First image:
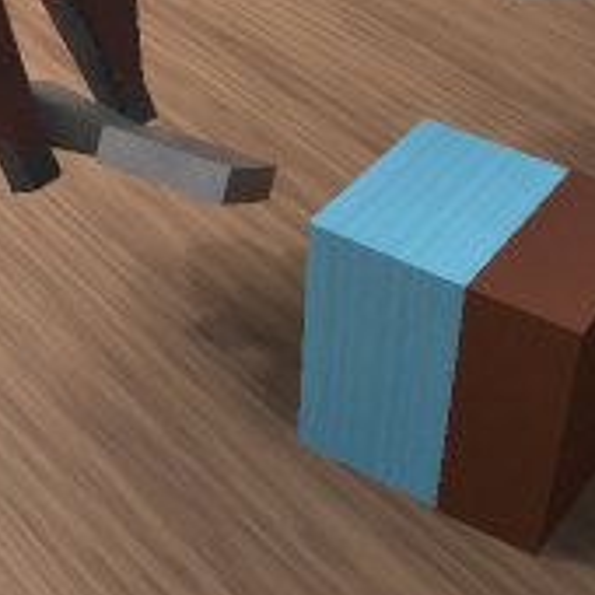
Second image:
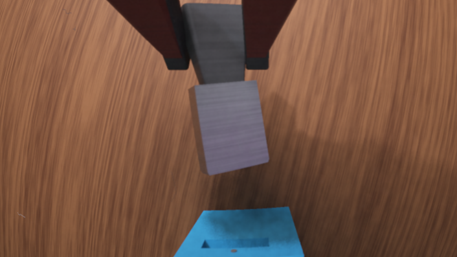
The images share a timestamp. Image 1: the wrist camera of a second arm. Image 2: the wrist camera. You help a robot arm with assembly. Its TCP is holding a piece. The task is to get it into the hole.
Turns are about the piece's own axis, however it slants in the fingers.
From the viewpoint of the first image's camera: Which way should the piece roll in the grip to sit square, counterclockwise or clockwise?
counterclockwise
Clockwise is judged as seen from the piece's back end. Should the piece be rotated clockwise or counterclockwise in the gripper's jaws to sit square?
clockwise
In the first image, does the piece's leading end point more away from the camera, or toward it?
toward
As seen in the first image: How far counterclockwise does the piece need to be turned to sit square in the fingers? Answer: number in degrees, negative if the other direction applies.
30
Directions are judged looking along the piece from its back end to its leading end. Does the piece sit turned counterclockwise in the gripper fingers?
yes
